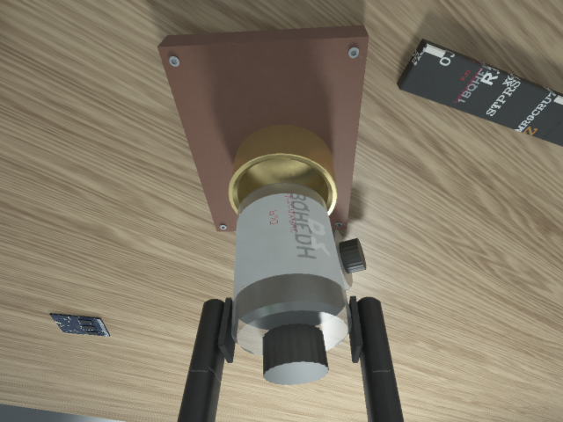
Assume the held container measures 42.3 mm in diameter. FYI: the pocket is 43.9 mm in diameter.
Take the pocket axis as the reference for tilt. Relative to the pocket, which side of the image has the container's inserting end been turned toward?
Left
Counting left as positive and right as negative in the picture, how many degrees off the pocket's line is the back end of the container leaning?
-6°
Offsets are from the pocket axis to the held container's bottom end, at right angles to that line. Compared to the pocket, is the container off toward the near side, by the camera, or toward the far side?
Toward the far side, 4.8 mm.
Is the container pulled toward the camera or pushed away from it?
pushed
